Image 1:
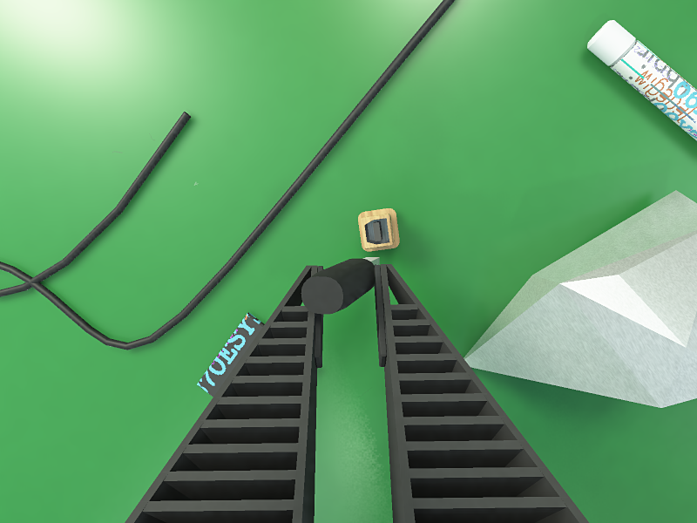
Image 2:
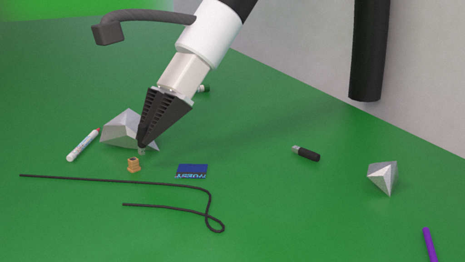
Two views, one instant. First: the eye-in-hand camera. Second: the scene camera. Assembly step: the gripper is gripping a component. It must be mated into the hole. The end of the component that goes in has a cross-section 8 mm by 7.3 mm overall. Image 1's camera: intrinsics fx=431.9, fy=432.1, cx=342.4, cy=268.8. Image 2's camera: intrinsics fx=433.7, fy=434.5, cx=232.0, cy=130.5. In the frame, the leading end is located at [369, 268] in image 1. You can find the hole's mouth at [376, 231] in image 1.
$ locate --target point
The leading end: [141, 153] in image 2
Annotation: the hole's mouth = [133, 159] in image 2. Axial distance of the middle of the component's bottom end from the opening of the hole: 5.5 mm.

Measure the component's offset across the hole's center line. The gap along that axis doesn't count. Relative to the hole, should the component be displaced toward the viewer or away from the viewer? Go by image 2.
Toward the viewer
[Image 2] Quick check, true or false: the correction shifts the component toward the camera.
True
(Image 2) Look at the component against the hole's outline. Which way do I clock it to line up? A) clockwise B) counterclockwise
B
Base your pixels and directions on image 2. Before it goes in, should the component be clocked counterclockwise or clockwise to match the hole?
counterclockwise
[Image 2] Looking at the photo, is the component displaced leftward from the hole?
No
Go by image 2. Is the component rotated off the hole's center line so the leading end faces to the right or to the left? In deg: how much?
5 degrees left
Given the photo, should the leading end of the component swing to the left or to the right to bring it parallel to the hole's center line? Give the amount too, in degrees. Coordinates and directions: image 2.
5 degrees right
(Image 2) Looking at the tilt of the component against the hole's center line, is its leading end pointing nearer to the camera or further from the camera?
Further
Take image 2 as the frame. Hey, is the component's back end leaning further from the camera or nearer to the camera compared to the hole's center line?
Nearer
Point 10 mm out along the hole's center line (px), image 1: [375, 233]
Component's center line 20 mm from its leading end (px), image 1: [350, 279]
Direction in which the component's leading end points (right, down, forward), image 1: [0.32, -0.15, 0.93]
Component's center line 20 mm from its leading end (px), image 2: [142, 140]
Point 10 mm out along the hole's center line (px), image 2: [132, 152]
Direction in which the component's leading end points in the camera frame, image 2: [-0.11, 0.84, 0.53]
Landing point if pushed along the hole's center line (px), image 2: [142, 157]
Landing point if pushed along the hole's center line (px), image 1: [370, 266]
